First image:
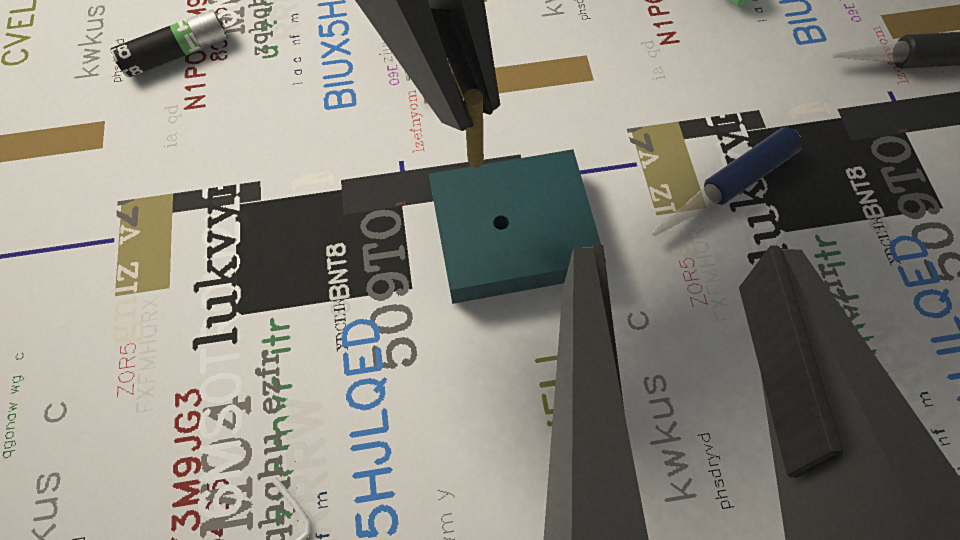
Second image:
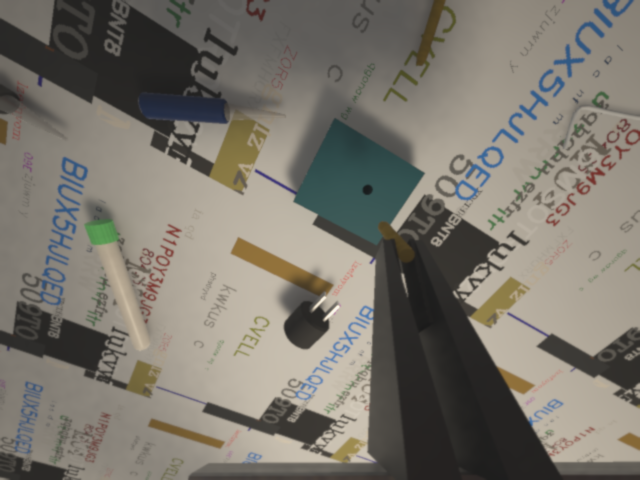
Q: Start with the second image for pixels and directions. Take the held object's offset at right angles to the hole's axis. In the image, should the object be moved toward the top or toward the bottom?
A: Top

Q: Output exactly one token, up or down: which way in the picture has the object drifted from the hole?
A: down

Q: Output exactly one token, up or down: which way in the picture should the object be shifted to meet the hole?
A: up

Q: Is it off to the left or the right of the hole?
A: right
